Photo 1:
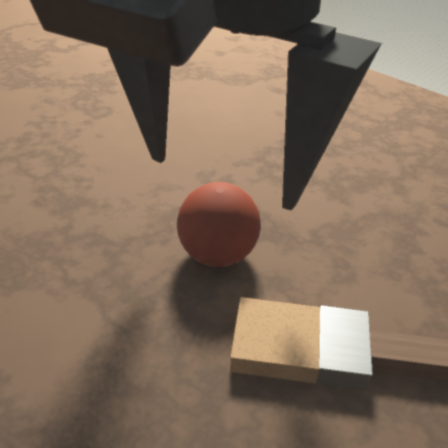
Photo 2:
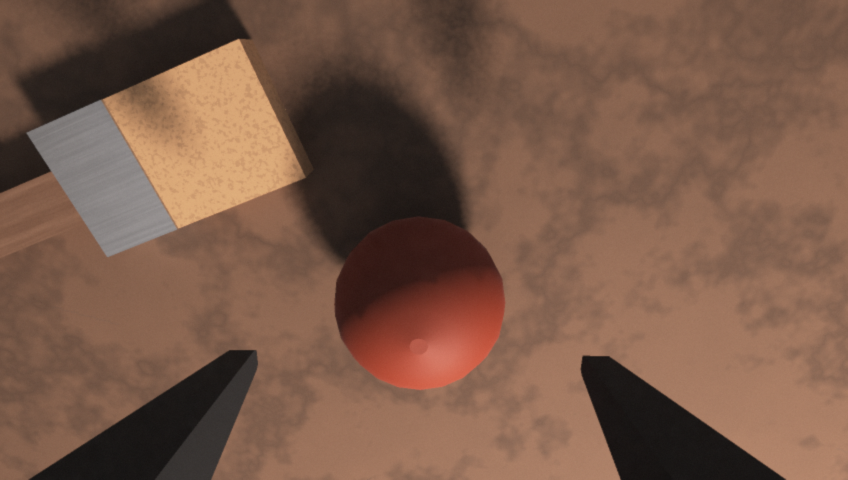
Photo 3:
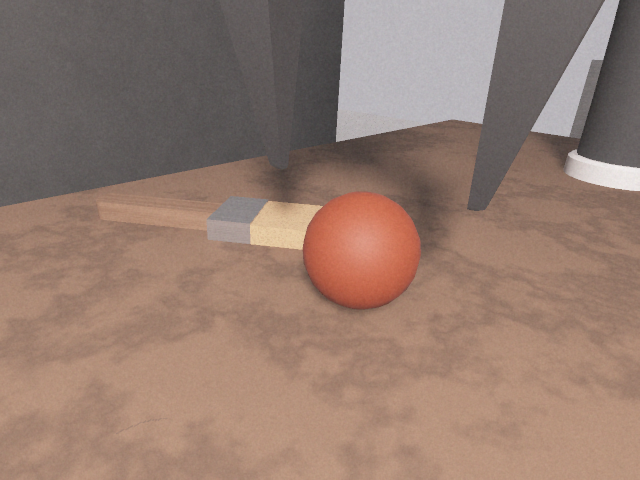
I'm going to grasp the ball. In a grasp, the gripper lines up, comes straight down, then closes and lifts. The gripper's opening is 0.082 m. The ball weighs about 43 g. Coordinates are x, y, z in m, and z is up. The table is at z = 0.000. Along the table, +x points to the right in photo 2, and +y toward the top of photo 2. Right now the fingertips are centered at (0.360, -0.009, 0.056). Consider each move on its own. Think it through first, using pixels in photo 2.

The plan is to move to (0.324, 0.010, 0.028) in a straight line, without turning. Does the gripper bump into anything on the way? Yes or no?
Path of the gripper's tip: (419, 359) to (296, 248)
Height above the table: 0.056 m to 0.028 m
After 0.028 m, a finger hits the ball at (493, 301).
Answer: Yes

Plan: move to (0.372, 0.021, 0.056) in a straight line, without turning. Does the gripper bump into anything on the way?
Path of the gripper's tip: (419, 359) to (471, 247)
Height above the table: 0.056 m to 0.056 m
Nothing is in the way.
Answer: No

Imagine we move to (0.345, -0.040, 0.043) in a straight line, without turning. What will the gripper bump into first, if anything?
Path of the gripper's tip: (419, 359) to (371, 424)
Height above the table: 0.056 m to 0.043 m
Nothing is in the way.
Answer: Nothing
